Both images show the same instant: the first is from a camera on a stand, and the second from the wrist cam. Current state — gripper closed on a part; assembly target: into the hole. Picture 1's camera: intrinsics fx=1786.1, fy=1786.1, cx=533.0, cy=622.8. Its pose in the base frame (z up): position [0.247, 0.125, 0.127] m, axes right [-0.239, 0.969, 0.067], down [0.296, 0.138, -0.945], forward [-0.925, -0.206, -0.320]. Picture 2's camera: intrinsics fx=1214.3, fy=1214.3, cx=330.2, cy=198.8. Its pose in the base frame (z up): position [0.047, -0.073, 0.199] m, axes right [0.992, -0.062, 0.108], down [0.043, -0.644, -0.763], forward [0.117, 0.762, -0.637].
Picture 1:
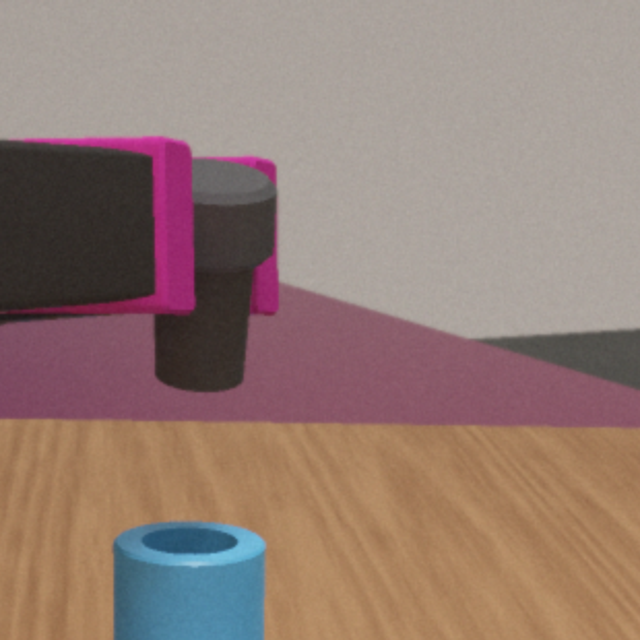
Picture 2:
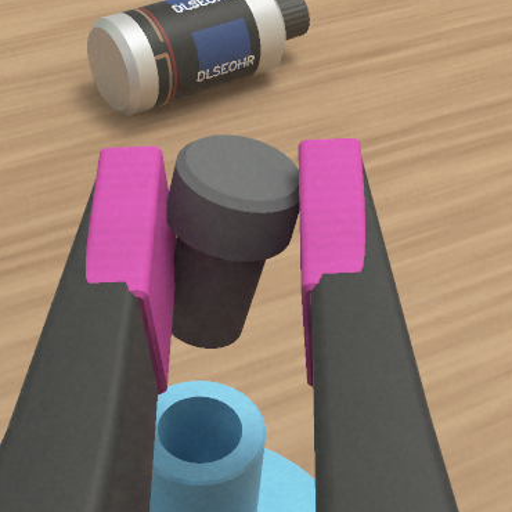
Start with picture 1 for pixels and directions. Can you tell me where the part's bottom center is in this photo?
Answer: (199, 375)
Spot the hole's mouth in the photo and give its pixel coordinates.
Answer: (189, 540)
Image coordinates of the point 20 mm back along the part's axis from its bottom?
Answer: (206, 213)
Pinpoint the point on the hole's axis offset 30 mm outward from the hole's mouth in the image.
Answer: (191, 298)
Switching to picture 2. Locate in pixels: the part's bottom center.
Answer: (202, 321)
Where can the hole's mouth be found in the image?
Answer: (200, 429)
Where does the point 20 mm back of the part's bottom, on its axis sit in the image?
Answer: (235, 196)
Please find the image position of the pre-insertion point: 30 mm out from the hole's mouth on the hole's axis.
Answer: (209, 274)
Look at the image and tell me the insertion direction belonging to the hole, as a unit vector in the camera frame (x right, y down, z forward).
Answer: [-0.11, 0.76, 0.64]
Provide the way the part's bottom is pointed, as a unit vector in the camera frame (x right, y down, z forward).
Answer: [-0.25, 0.81, 0.53]
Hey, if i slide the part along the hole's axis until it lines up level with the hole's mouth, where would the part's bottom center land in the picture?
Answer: (196, 424)
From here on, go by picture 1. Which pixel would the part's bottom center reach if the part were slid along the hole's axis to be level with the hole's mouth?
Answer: (198, 540)
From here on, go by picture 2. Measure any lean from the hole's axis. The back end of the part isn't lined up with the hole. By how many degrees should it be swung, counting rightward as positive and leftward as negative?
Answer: -9°
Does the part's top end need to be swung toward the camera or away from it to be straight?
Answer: The top end needs to be swung toward the camera.
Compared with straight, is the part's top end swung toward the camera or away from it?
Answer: The top end is swung away from the camera.
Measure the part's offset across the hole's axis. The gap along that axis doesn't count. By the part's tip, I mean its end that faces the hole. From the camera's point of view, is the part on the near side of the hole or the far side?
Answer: The far side.
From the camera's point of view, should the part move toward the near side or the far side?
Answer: Toward the near side.
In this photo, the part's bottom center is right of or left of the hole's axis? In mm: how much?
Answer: left, 0.5 mm
